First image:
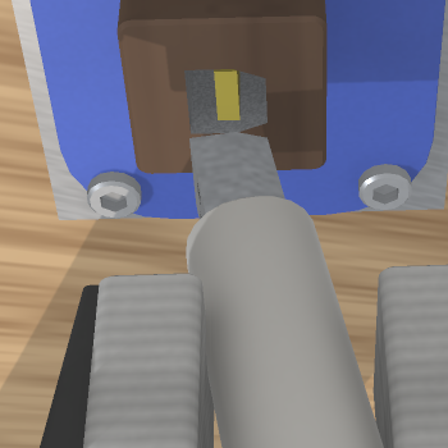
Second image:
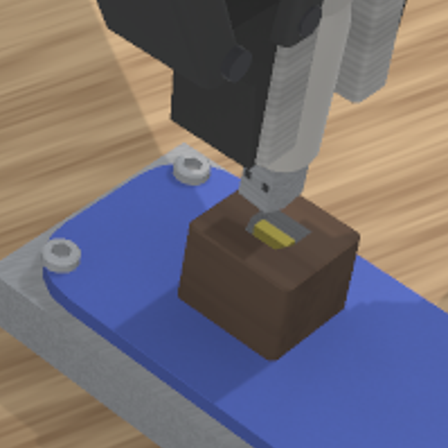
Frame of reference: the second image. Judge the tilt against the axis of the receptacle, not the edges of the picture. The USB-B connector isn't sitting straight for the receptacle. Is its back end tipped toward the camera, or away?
Toward
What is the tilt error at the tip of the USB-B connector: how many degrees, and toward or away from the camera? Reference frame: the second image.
11.7° away from the camera
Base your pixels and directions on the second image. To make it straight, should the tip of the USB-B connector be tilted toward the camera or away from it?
The tip should be tilted 11.7° toward the camera.
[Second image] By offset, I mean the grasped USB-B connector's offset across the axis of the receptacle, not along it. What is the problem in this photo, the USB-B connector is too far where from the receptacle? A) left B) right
A
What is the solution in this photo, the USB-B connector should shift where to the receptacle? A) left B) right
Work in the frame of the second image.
B
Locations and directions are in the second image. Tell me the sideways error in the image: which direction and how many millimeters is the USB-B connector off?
Left, 2.4 mm
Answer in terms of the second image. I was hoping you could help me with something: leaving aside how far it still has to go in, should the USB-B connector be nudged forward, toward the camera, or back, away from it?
forward
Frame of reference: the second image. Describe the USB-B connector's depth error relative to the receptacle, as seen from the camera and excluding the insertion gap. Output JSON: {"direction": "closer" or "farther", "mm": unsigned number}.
{"direction": "farther", "mm": 1.2}
